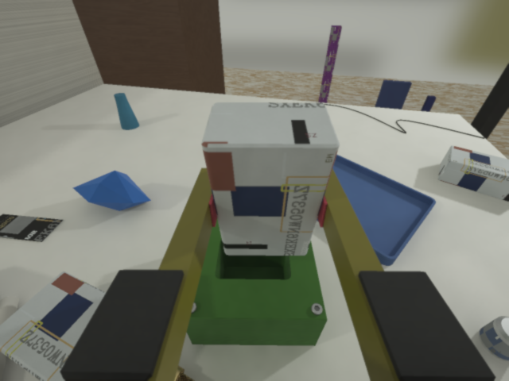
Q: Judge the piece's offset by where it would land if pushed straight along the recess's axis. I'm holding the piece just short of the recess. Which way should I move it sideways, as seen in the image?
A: Left.

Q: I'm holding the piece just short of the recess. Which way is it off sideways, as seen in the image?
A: Right.

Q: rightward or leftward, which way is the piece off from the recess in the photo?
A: rightward

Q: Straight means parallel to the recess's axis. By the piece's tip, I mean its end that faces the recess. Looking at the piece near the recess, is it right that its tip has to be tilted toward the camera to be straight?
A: Yes

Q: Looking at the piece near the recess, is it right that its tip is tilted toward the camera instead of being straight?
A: No
